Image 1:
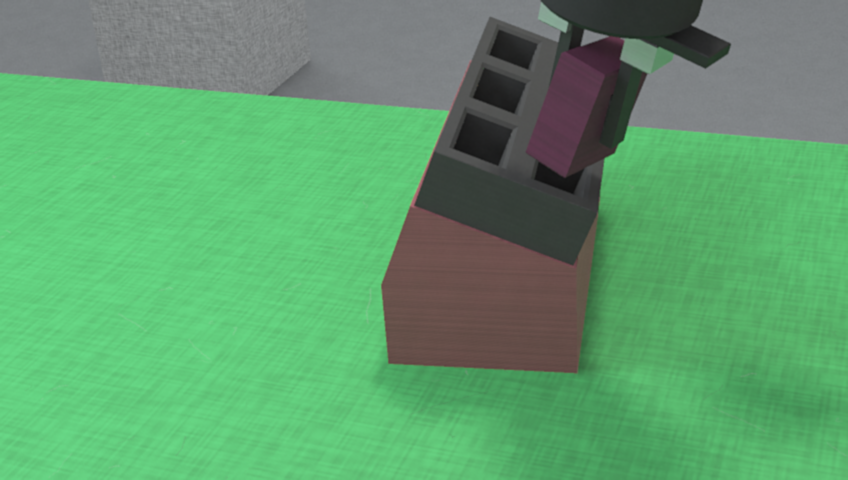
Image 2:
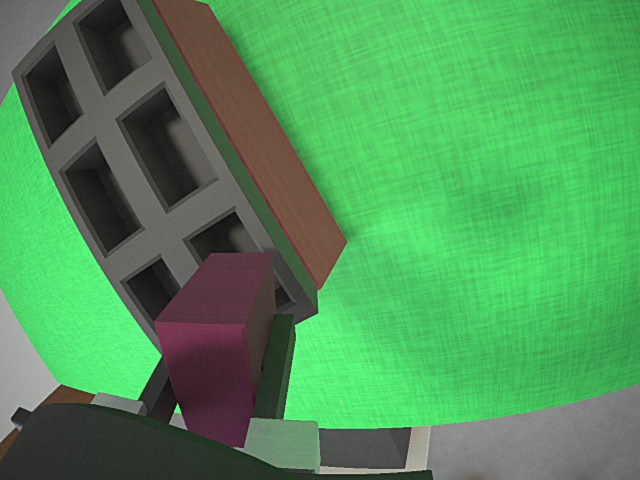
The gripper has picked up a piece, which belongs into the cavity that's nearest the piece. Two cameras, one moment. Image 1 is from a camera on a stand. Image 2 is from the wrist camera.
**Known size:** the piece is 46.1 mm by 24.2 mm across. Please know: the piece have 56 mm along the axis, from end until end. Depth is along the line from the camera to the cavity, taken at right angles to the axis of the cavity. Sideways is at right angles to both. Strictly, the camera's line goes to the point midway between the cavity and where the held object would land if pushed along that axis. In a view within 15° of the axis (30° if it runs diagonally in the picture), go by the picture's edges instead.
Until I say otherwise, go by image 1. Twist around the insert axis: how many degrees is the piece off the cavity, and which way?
28.3°, clockwise

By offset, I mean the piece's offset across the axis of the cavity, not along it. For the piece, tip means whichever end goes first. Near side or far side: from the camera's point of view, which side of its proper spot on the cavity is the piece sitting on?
Near side

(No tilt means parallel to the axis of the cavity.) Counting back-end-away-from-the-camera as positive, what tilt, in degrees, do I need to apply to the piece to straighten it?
2.3 degrees

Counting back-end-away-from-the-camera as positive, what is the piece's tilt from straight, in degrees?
-2.3 degrees

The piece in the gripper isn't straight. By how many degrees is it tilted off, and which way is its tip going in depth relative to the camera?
2.3°, tip away from the camera

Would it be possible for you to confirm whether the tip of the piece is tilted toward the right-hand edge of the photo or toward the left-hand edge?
It is tilted toward the right-hand edge.

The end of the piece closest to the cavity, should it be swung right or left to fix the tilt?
It should be swung left.

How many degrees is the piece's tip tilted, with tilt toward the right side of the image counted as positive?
2.1°
